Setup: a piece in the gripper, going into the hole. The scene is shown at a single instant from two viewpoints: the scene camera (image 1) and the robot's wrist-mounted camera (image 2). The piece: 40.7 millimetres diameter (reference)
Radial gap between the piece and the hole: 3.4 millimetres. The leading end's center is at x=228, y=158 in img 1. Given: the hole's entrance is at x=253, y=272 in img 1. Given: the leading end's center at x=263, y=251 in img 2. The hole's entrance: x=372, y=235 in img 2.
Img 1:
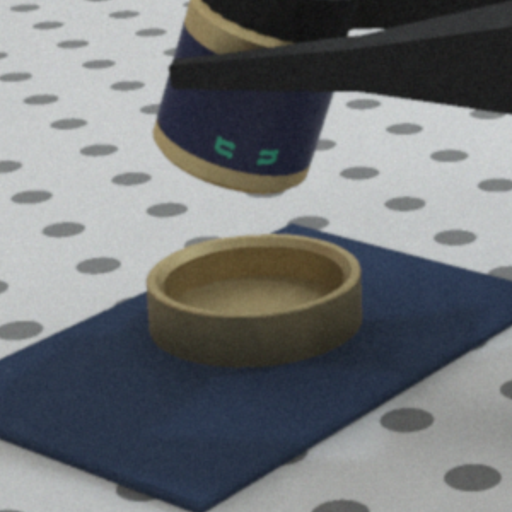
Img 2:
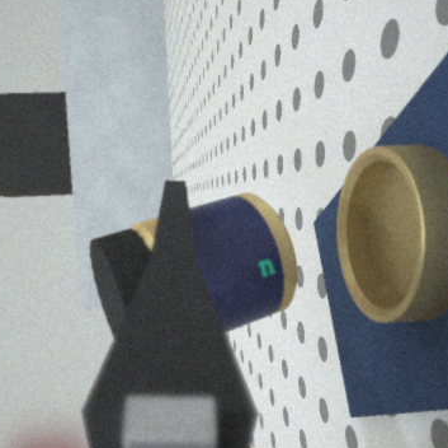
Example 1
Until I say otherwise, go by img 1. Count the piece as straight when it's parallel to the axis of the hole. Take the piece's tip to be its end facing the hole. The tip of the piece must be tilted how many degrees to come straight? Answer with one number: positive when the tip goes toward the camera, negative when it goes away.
+6°

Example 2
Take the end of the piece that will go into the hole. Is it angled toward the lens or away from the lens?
Away from the lens
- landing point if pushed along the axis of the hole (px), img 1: x=236, y=282
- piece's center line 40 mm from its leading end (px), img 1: x=271, y=16
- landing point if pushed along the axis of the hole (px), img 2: x=362, y=245
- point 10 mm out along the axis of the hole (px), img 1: x=251, y=237
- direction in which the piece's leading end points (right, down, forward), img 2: [0.90, -0.29, 0.32]
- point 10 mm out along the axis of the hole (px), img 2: x=342, y=237
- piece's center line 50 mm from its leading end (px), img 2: x=121, y=298

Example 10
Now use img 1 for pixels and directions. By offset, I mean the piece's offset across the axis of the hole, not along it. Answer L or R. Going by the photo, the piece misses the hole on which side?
L

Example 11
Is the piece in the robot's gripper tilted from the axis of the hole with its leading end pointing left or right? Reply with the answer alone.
left

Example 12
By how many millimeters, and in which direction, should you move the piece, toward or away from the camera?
5.9 mm away from the camera

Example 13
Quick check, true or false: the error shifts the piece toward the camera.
True
